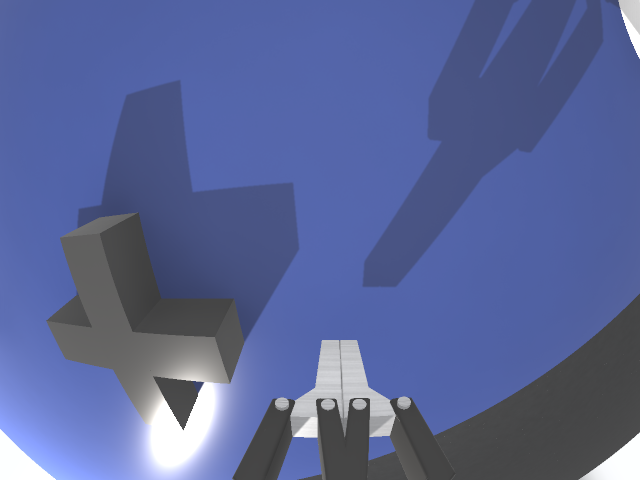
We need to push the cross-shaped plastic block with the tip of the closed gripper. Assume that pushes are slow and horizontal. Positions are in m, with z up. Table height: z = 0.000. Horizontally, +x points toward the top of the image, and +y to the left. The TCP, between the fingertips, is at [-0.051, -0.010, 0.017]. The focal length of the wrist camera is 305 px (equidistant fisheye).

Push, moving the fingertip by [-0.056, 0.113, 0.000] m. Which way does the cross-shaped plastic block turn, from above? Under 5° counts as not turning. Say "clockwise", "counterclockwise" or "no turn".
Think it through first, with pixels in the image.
The push goes from [339, 351] to [151, 402].
In the image, it goes mostly left.
The center of mass is at [135, 334].
The push's line passes below the center of mass.
Pushing left, below the center of mass, turns it clockwise.
Answer: clockwise

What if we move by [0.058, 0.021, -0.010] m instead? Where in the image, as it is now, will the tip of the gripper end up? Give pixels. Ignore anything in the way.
[287, 215]

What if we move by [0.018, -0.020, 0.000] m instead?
[388, 317]
